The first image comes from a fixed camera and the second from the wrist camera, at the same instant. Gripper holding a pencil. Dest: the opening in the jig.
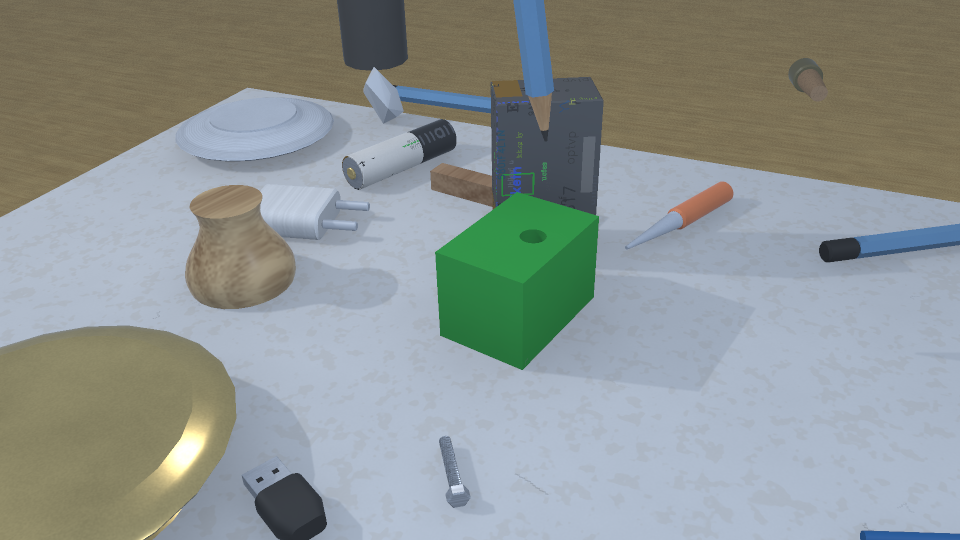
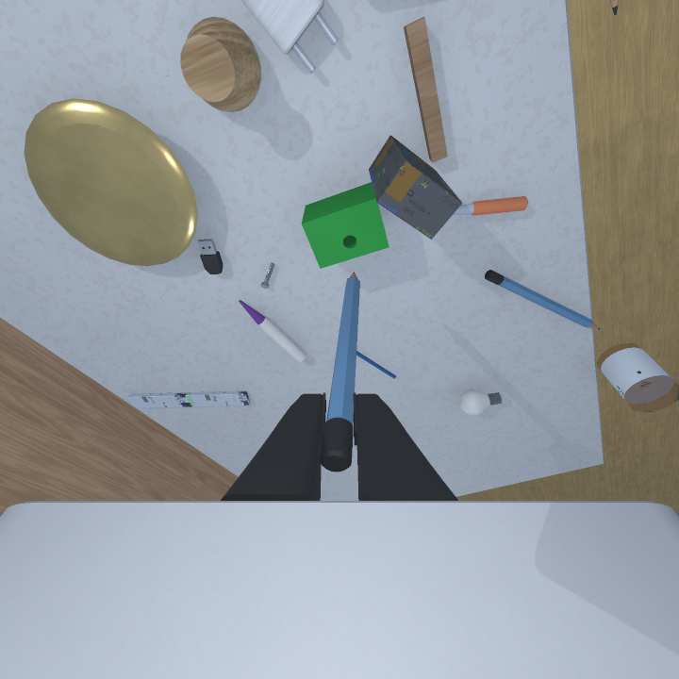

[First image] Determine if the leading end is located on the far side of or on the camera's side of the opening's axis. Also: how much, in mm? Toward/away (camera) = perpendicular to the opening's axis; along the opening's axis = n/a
1.7 mm to the camera's side
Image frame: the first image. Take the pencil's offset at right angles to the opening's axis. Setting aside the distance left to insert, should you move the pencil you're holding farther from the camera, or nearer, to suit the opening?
Farther
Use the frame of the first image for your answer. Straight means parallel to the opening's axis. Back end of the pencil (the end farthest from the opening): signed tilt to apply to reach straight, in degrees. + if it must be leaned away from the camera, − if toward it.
-2.8°
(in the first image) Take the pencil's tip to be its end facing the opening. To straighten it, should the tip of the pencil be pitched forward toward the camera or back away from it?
The tip should be pitched back away from the camera.
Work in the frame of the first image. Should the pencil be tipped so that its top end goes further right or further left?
right
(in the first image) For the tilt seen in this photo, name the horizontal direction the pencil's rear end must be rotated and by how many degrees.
Right, 7.9°
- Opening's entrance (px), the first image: [533, 236]
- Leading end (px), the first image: [545, 141]
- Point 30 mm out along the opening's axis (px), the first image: [534, 162]
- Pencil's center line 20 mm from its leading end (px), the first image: [538, 84]
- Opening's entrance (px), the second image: [349, 241]
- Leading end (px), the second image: [353, 272]
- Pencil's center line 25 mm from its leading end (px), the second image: [352, 288]
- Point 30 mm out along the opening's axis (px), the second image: [350, 261]
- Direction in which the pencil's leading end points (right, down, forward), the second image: [0.07, -0.54, 0.84]
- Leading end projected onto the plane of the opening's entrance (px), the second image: [352, 246]
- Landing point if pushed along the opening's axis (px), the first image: [543, 238]
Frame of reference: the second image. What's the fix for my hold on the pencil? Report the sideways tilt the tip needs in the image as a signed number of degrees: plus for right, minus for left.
-3.6°
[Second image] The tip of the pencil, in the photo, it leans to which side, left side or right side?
right
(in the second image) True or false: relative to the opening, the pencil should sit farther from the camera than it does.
False
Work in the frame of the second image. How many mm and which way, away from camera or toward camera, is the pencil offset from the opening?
3.9 mm away from the camera.
